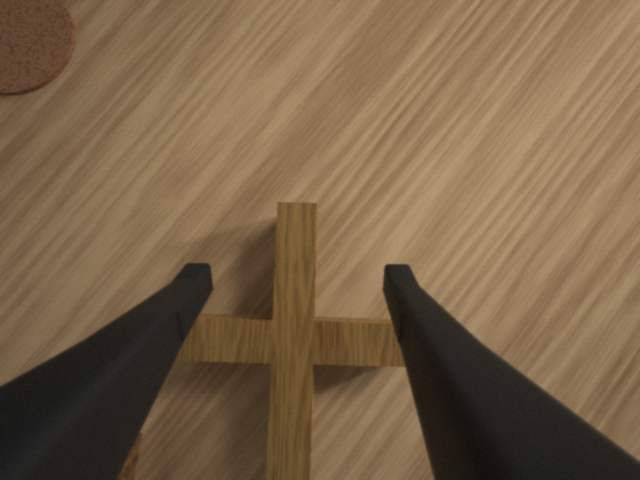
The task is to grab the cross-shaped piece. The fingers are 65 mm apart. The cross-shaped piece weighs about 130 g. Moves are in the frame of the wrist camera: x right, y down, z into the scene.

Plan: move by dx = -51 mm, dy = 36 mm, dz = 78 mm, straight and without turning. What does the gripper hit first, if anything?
The cross-shaped piece

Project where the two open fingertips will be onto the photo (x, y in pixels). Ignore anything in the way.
[165, 324] and [274, 325]

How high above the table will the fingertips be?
20 mm

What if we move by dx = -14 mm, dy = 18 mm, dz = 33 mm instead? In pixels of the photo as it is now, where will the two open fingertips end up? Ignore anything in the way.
[203, 308] and [341, 309]

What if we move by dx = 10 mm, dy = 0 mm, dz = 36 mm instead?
[255, 269] and [391, 270]

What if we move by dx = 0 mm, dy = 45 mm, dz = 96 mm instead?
[256, 331] and [357, 332]

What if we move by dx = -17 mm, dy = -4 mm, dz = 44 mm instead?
[204, 260] and [333, 261]

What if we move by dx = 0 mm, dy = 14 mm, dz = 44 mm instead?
[238, 295] and [367, 296]

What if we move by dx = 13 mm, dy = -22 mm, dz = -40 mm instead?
[217, 212] and [458, 213]

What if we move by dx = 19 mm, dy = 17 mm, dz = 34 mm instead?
[274, 304] and [411, 305]

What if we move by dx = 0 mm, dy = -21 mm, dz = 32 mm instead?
[232, 225] and [371, 225]
